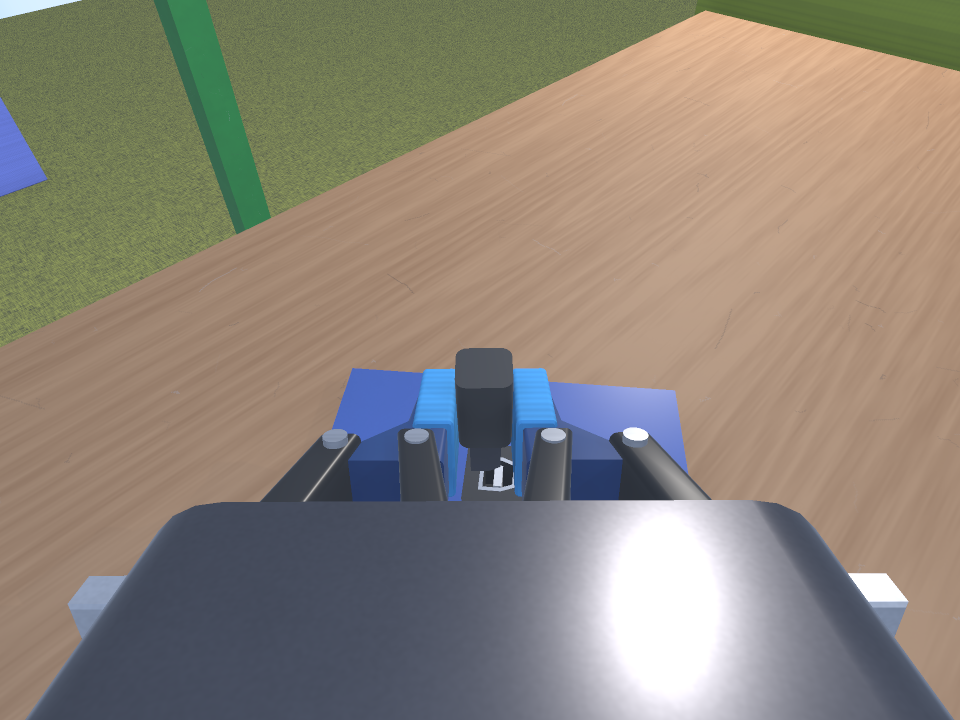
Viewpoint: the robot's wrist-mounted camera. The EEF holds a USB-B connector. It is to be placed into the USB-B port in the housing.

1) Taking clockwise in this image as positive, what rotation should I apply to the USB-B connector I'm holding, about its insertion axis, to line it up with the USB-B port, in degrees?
+6°
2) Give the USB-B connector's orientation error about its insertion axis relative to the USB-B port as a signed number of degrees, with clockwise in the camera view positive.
-6°
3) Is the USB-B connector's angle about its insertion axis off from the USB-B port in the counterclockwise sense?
Yes.
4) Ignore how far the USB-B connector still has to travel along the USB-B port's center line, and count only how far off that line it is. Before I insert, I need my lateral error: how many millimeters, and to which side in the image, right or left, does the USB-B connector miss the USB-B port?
3.3 mm, left
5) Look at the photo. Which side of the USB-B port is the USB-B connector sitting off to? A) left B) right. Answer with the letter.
A
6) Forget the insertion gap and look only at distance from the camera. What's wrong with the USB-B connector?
Too close to the camera.
